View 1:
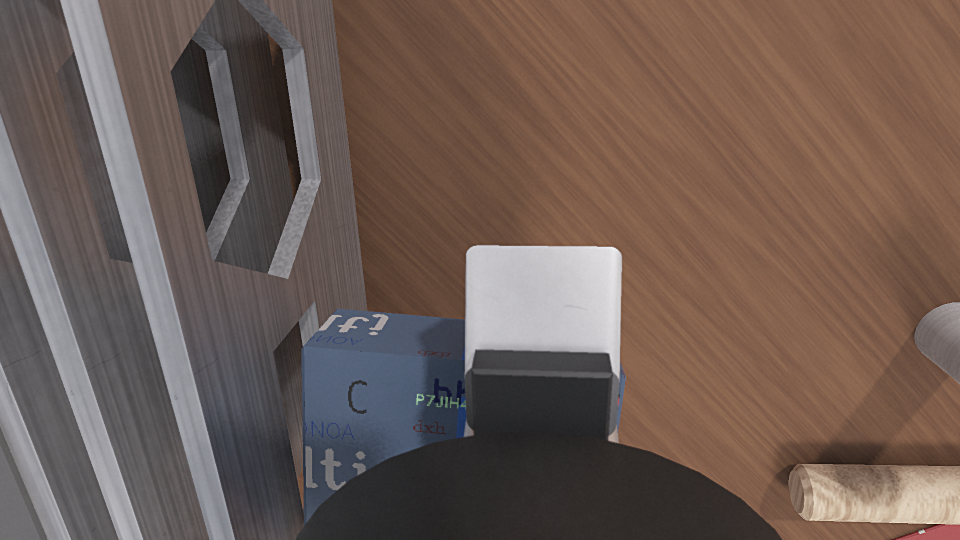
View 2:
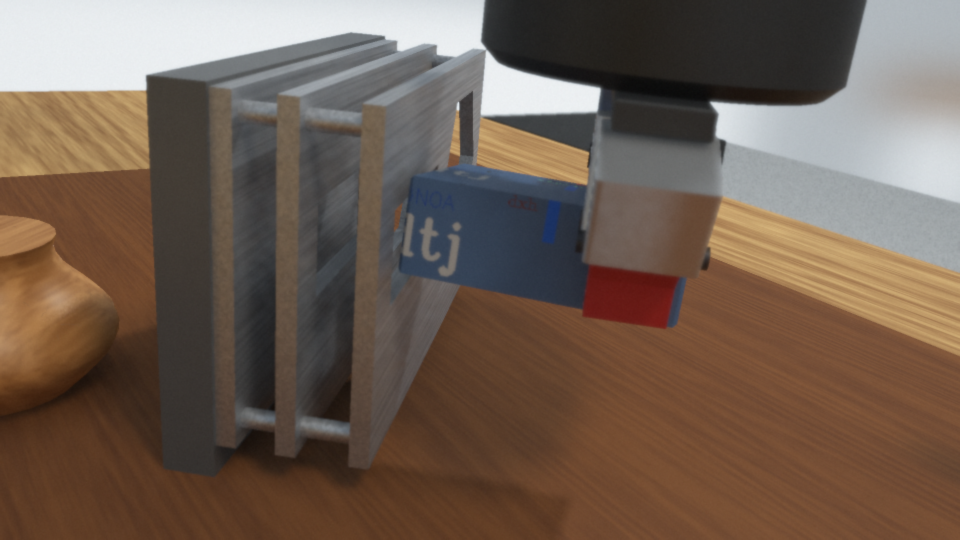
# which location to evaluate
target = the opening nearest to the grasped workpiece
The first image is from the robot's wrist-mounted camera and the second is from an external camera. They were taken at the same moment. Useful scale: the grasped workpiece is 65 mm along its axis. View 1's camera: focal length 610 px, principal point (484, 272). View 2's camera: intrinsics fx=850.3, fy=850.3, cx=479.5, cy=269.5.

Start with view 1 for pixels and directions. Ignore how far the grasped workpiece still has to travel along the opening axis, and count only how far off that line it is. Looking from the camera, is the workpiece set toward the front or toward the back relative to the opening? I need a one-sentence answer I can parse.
It is set toward the front.
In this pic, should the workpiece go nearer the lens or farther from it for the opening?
Farther
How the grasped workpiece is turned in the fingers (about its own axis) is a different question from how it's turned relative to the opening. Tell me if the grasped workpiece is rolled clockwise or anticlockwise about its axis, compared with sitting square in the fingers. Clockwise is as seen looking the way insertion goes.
Clockwise
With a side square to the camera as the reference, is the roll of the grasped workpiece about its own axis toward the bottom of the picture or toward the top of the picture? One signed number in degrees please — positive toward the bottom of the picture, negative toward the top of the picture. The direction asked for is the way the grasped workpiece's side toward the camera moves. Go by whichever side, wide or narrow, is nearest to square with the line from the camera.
32
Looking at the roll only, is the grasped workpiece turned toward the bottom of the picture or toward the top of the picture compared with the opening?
Up
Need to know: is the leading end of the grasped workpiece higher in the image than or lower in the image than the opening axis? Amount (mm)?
Lower, 2.0 mm
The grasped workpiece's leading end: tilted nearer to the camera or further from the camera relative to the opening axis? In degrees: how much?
Nearer, 5°
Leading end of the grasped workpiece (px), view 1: (319, 428)
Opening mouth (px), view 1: (311, 419)
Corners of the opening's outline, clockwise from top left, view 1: (315, 300), (340, 469), (308, 539), (273, 352)
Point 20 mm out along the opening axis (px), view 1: (394, 423)
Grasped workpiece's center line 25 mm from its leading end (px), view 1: (428, 439)
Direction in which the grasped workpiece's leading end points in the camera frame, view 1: [-1.00, -0.08, 0.04]
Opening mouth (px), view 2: (416, 229)
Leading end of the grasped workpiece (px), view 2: (432, 212)
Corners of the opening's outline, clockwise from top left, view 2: (438, 164), (432, 243), (389, 306), (395, 210)
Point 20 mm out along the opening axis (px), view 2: (492, 238)
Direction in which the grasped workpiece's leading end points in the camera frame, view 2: [-0.97, -0.19, 0.18]
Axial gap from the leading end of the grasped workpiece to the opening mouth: 3.6 mm
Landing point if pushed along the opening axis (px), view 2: (418, 210)
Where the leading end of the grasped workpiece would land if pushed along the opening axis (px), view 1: (303, 428)
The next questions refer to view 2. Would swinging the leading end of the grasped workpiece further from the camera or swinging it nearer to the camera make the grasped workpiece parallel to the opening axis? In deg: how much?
Nearer, 4°
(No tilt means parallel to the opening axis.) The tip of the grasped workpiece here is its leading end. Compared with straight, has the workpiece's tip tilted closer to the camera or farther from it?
Farther from the camera.
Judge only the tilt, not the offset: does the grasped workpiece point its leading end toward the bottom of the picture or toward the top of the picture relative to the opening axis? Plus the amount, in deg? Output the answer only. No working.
Up, 3°
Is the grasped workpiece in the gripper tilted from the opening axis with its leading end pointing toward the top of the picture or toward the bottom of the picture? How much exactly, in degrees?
Up, 3°
